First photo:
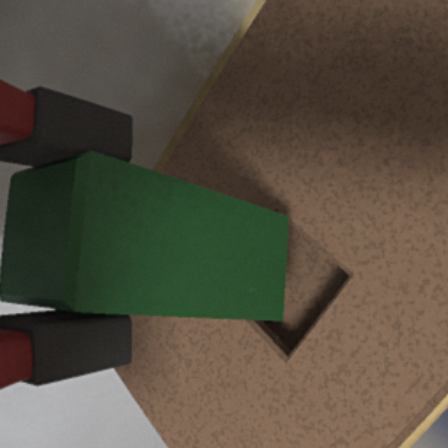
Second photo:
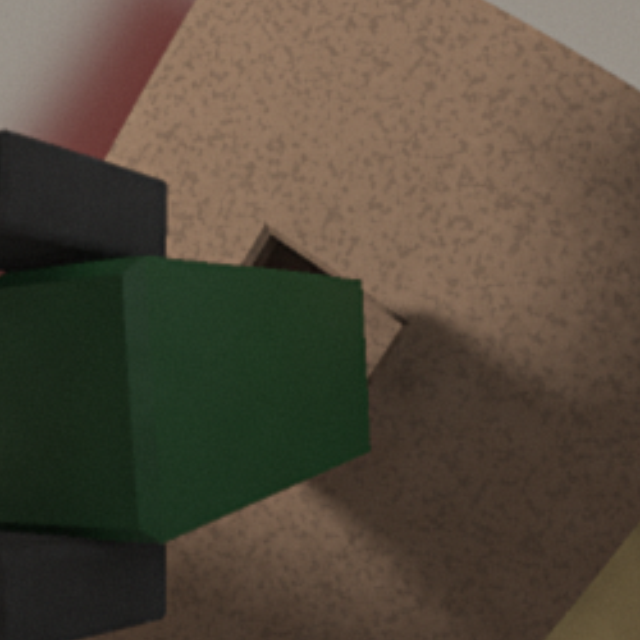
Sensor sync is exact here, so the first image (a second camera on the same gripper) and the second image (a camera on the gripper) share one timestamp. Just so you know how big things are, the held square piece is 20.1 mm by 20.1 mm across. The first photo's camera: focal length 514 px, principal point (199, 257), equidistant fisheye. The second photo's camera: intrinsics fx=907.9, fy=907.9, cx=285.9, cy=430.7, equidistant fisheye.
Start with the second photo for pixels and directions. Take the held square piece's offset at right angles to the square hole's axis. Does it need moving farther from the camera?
Yes.
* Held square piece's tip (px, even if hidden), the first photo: (247, 268)
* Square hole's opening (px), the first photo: (281, 284)
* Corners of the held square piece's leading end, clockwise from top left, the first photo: (216, 227), (286, 223), (281, 314), (211, 309)
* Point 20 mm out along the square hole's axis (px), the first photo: (223, 276)
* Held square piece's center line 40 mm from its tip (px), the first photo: (89, 241)
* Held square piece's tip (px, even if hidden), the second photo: (291, 368)
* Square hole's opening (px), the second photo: (288, 347)
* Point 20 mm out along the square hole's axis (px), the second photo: (218, 352)
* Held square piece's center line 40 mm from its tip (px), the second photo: (104, 394)
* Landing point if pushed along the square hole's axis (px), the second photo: (314, 365)
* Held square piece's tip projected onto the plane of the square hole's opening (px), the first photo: (268, 272)
